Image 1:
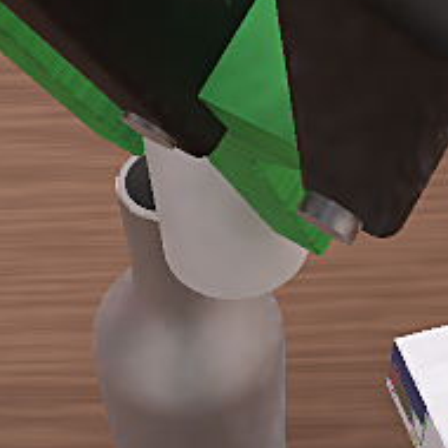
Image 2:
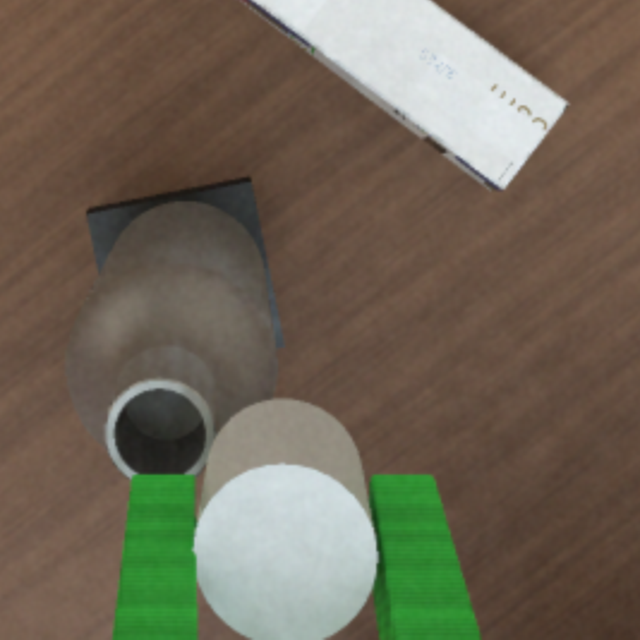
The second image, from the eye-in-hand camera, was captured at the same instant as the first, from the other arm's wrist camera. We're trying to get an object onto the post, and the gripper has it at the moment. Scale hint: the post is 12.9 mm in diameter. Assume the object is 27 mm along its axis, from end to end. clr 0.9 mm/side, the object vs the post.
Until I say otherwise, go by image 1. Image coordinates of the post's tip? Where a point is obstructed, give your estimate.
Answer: (165, 179)
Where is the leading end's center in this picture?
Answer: (236, 241)
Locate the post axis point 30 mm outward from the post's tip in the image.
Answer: (140, 2)
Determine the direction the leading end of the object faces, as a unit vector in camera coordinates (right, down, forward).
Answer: [0.17, 0.66, 0.73]
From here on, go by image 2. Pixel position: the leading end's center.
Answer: (284, 475)
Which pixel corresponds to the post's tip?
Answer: (160, 434)
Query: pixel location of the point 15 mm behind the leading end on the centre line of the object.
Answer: (284, 516)
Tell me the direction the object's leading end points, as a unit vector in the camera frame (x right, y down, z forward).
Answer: [0.09, -0.02, 1.00]
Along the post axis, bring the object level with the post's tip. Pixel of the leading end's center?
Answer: (283, 471)
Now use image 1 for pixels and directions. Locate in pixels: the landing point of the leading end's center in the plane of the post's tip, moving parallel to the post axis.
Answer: (237, 249)
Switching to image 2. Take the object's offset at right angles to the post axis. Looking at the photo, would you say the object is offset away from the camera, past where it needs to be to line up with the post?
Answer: Yes
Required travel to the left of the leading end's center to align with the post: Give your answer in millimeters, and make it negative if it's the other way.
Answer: 14.2
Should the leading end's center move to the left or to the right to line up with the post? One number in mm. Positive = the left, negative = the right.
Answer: 14.2
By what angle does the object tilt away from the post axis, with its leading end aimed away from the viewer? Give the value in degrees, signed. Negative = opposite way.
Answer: 0
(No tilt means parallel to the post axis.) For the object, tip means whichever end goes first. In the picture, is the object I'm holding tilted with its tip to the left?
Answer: No
